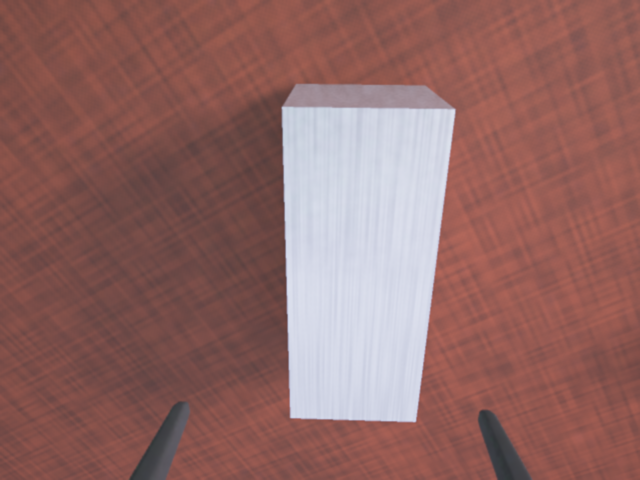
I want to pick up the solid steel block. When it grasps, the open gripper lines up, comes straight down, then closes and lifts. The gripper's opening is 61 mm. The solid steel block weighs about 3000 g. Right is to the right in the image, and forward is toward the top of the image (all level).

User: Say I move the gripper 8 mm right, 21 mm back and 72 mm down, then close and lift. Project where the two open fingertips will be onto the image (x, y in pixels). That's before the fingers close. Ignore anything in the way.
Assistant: (274, 305) and (440, 308)

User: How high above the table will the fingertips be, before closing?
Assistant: 59 mm

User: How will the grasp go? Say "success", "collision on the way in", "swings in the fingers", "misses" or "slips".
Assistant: misses

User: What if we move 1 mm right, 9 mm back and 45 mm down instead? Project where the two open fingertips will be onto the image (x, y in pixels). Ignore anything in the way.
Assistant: (238, 322) and (439, 326)
